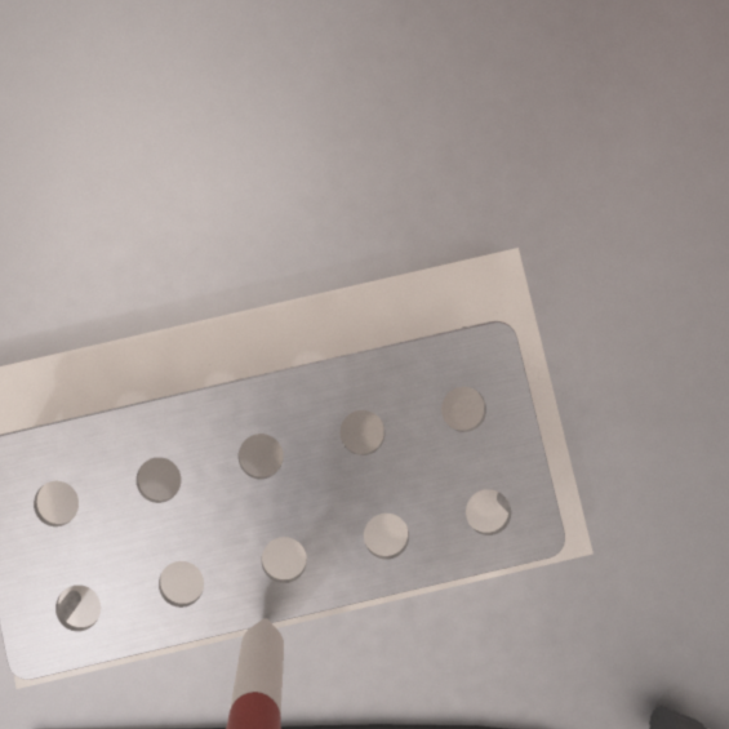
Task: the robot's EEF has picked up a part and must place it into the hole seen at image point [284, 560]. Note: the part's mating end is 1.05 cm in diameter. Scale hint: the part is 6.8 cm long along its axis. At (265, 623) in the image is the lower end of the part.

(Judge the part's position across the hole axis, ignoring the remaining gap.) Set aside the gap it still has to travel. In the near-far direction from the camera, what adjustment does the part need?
Move it nearer the camera.
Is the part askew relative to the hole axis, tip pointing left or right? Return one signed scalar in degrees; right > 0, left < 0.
0.0
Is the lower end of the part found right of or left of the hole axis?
Left
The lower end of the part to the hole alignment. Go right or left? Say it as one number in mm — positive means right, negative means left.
+3
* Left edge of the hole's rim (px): (261, 558)
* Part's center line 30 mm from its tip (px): (256, 705)
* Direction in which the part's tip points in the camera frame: [0.00, 0.04, 1.00]
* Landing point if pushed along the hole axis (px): (265, 621)
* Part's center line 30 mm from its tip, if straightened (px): (256, 705)
